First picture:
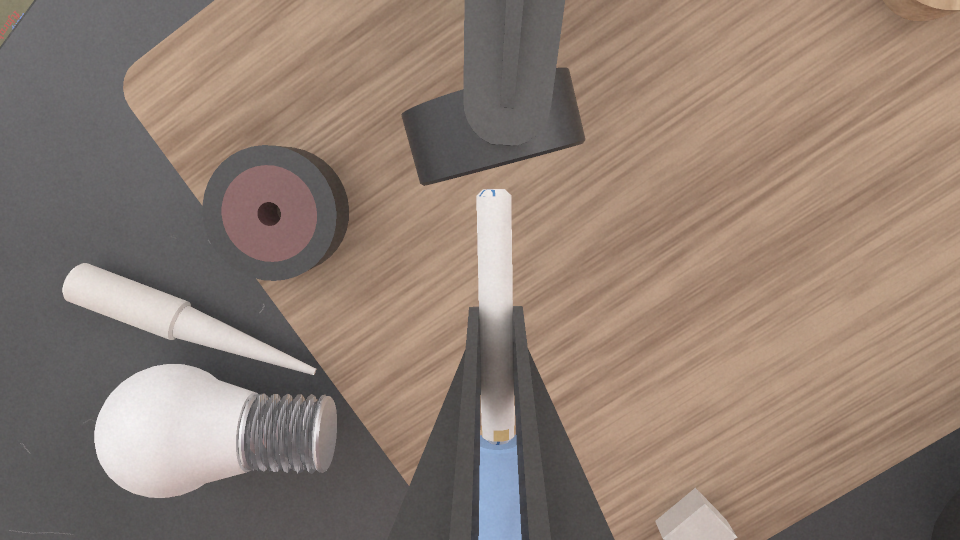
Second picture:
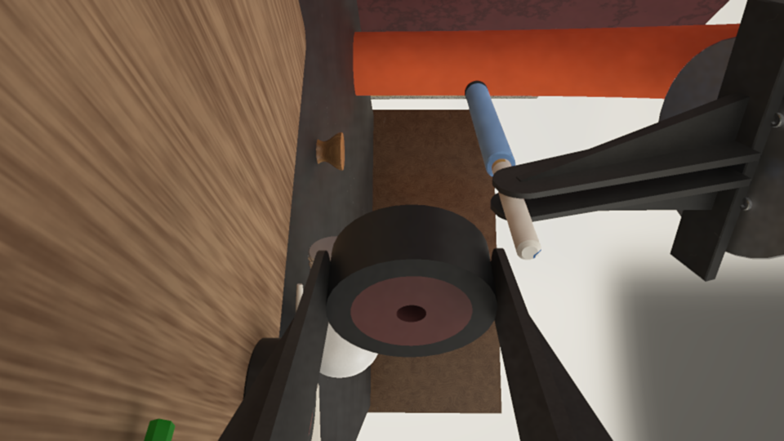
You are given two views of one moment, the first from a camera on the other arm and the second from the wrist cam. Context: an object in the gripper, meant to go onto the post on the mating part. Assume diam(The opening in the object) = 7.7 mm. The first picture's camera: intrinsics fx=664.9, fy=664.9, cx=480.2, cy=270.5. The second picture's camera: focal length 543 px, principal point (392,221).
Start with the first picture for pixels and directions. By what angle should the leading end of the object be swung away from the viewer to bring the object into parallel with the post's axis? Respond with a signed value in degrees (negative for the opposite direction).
-1
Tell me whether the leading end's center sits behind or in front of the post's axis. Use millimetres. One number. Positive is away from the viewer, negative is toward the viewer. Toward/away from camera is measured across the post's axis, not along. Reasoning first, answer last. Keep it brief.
The first picture: leading end at (502,164), post at (493,189)
The second picture: leading end at (409,258), post at (529,252)
Let g be the gap along the axis, d the offset away from the first picture's camera, and s the offset to the right in the first picture
s ≈ 2.2 mm
In the first picture it looks 6.3 mm out along the axis: 1.0 g + 0.03 d = 6.3
In the second picture it looks -31.6 mm across the axis (right is positive): -0.93 d + 0.36 s = -31.6
Solving: g = 5.3 mm, d = 34.8 mm
Answer: 34.8
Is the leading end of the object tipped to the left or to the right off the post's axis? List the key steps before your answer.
Leading end at (502,164)
10 mm back along its center line: (493,126)
If it were straight, that would be at (502,125)
The difference has a component of 9.1 px to the left
At about 3.9 px/mm, that's 9.1 / 3.9 = 2.3 mm
Its rear end leans asin(2.3 / 10) = 13° that way, so its leading end points to the right
Answer: right
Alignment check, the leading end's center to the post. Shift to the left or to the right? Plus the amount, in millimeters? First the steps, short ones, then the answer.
Leading end at (502,164), post at (493,189)
Gap along the axis ≈ 5.1 mm
Pushed straight on, it lands at (503,184)
Its miss has a component of 9.4 px to the right
Scale that way ≈ 4.27 px/mm
Offset = 9.4 / 4.27 = 2.2 mm
Answer: left, 2.2 mm
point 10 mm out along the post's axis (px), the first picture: (492,140)
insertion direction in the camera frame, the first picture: [0.02, 0.99, 0.15]
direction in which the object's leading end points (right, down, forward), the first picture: [0.25, 0.95, 0.15]
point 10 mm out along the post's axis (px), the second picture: (537,274)
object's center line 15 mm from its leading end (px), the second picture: (411,302)
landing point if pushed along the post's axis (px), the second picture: (409,247)
